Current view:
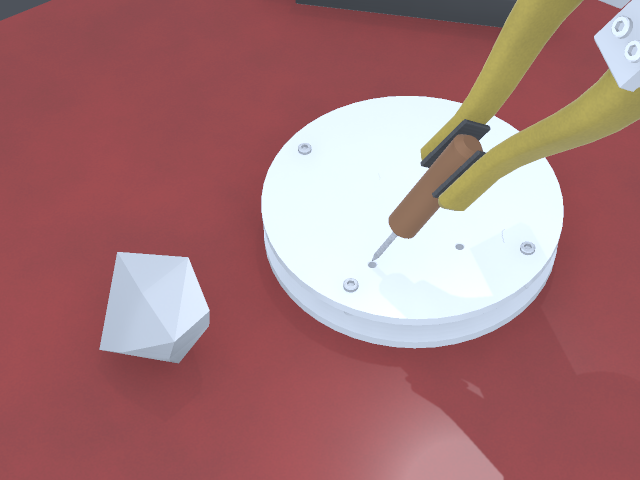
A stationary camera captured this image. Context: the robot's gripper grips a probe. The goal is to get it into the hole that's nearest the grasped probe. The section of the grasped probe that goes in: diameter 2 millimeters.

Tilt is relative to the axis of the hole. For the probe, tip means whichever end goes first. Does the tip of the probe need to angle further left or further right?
Further right
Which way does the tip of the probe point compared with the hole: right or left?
Left
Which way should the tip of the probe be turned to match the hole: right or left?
Right
